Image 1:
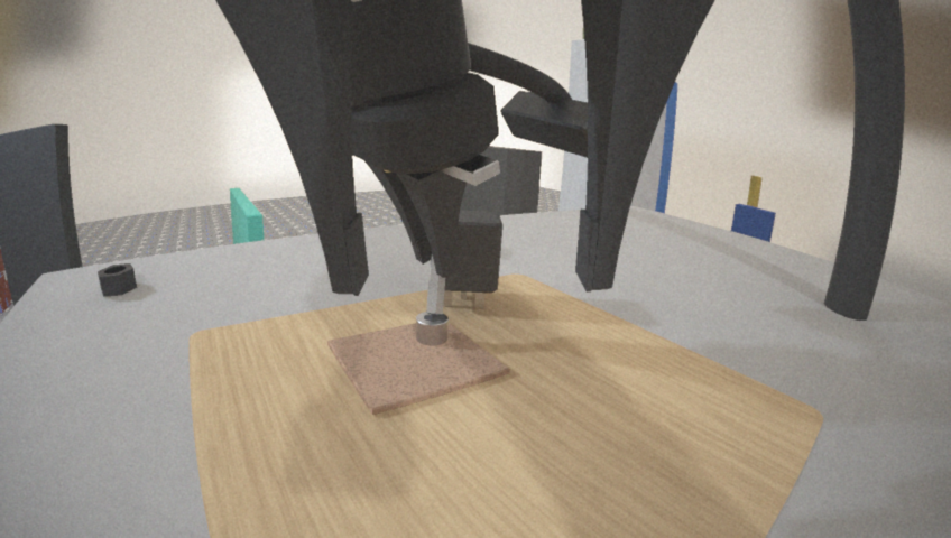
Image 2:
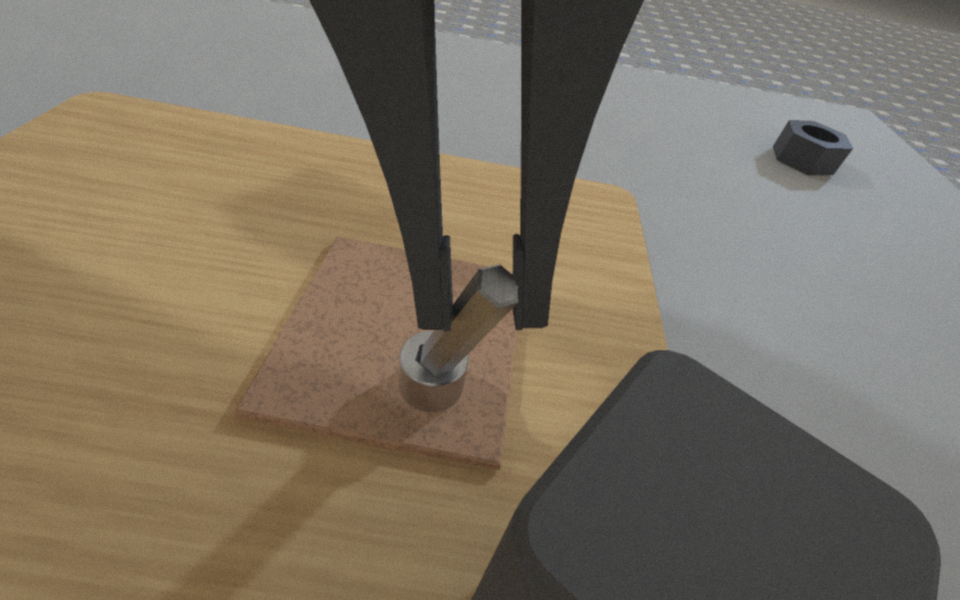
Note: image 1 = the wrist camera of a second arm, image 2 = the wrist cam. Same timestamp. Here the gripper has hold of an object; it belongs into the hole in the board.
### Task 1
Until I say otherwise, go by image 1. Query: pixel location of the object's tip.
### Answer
[434, 313]
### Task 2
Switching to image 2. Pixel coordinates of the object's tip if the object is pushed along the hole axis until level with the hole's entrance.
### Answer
[436, 362]
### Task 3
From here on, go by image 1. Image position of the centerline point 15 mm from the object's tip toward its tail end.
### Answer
[436, 286]
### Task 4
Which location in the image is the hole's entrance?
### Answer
[432, 317]
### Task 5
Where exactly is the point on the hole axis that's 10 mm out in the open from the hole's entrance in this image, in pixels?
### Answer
[432, 301]
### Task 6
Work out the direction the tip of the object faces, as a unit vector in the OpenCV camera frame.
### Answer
[-0.08, 1.00, -0.04]
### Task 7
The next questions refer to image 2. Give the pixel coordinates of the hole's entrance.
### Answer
[434, 355]
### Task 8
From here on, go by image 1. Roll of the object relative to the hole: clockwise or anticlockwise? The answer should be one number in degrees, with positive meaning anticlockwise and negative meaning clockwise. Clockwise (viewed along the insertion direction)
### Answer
8
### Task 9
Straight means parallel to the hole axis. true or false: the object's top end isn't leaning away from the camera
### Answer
false
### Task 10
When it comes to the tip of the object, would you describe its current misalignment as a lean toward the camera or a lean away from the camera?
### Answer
Toward
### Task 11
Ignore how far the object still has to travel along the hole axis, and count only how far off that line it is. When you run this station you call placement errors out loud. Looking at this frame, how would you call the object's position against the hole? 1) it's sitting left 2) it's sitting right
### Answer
2
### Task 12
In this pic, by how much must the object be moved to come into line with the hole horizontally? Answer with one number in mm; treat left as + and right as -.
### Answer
+1 mm
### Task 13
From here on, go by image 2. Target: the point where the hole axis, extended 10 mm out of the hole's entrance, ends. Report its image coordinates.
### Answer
[437, 331]
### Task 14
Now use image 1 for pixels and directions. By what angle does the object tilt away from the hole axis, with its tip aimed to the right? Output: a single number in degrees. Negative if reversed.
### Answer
-3
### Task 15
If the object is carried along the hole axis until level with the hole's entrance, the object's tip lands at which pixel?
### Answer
[434, 316]
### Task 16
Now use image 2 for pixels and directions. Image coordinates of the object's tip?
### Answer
[437, 358]
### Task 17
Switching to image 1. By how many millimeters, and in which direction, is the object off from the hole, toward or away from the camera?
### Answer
2 mm away from the camera
